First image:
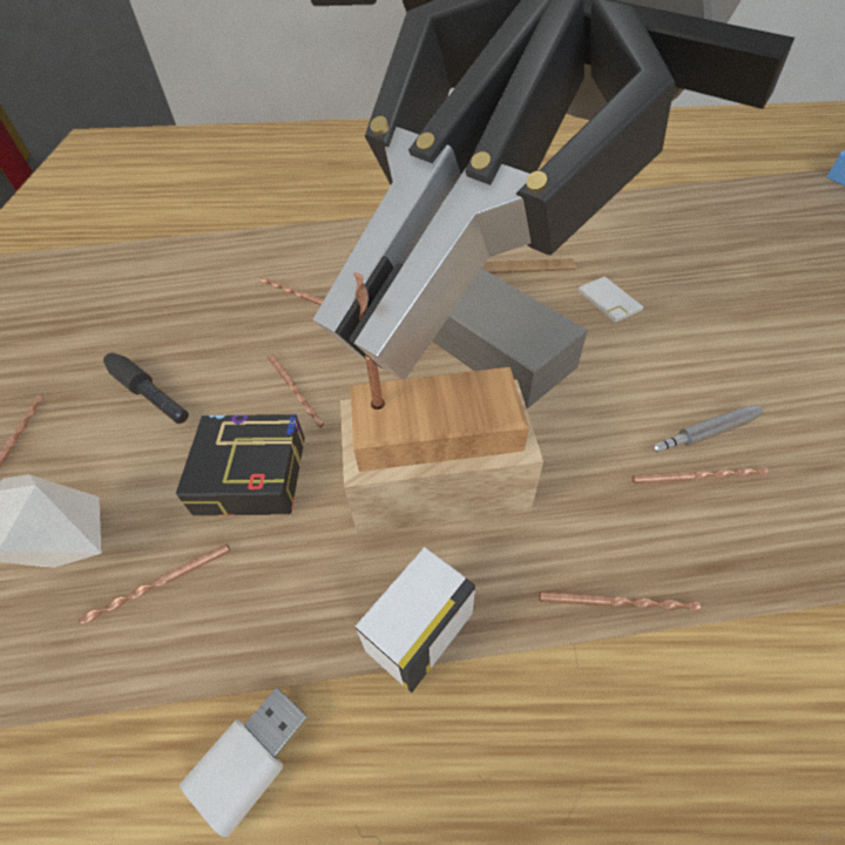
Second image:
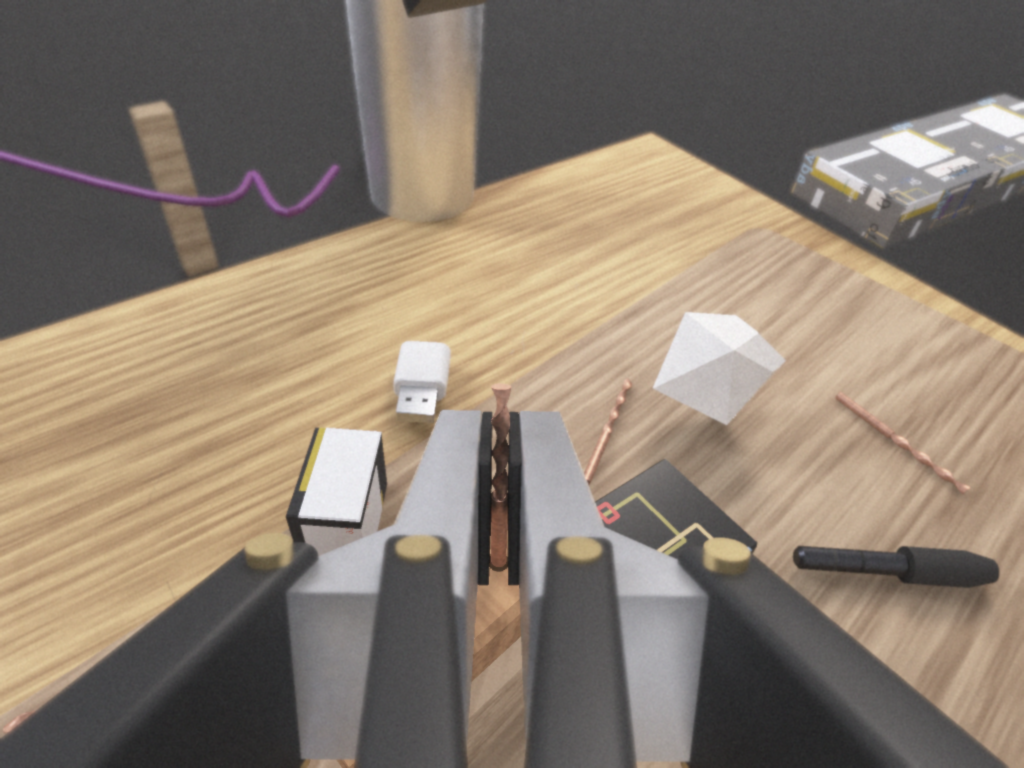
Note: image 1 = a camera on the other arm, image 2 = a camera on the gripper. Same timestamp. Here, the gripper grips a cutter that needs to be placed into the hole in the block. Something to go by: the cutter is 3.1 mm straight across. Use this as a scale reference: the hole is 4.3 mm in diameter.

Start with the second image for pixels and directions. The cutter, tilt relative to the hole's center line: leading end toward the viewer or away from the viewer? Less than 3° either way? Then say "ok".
ok
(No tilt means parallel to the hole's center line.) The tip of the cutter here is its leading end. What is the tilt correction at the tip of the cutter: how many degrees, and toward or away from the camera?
2° away from the camera
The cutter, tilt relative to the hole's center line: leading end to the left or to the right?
right
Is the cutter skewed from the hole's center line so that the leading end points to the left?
no
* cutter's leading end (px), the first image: (377, 403)
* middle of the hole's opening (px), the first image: (377, 403)
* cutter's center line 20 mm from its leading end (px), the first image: (371, 358)
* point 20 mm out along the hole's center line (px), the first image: (370, 356)
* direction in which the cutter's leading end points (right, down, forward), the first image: [0.03, 0.58, 0.82]
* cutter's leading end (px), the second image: (498, 561)
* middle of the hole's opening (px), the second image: (498, 561)
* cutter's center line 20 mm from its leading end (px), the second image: (499, 500)
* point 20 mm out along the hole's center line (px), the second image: (503, 503)
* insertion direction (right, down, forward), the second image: [-0.06, 0.71, 0.71]
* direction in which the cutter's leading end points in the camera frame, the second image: [-0.02, 0.73, 0.68]
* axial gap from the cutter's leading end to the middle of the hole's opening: 0.2 mm
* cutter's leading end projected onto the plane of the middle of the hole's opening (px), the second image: (498, 561)
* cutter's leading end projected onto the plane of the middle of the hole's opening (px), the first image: (378, 403)
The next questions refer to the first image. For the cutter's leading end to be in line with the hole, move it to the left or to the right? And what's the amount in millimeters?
0.1 mm left
